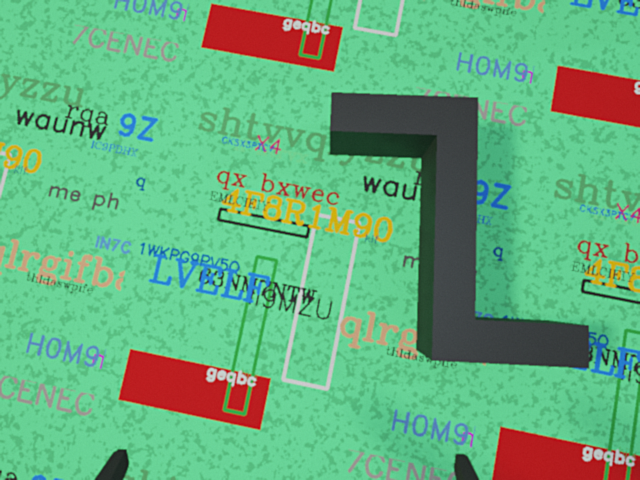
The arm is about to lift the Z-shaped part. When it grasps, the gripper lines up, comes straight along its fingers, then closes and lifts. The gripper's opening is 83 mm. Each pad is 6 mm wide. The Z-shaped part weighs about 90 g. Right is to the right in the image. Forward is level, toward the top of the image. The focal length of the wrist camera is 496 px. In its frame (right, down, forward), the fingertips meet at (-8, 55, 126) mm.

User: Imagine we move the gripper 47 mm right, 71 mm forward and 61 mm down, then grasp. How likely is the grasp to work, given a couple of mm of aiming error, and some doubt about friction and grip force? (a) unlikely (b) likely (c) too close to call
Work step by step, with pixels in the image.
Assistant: Open fingertips: (316, 217) and (531, 218)
Their height above the table: 30 mm
Way in: clear.
The fingers overlap it by 6 mm from their tips.
Width at the pads: 15 mm
Once gripped, the pads press on it head-on.
Weight: about 90 g
Center of mass: (445, 231)
The pads can hold that.
Answer: b

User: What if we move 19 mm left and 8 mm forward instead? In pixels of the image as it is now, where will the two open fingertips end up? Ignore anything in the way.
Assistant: (55, 424) and (378, 428)
